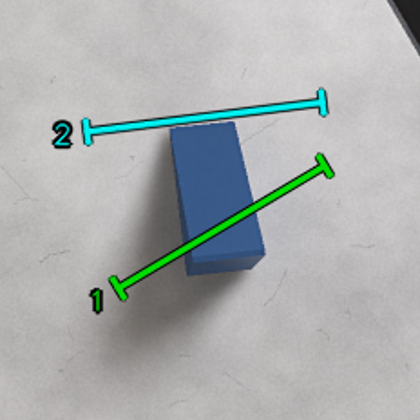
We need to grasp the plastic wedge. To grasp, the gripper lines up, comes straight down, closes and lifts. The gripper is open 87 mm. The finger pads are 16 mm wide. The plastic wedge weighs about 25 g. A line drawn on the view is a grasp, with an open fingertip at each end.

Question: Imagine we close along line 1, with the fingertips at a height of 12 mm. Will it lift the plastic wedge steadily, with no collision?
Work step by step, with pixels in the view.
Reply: Open fingertips: (118, 288) and (324, 165)
Way in: clear.
The fingers overlap it by 24 mm from their tips.
Width at the pads: 32 mm
Once gripped, the pads press on it head-on.
Weight: about 25 g
Center of mass: (215, 213), 7 mm horizontally from the middle of where it's gripped
The pads can hold that.
Answer: Yes
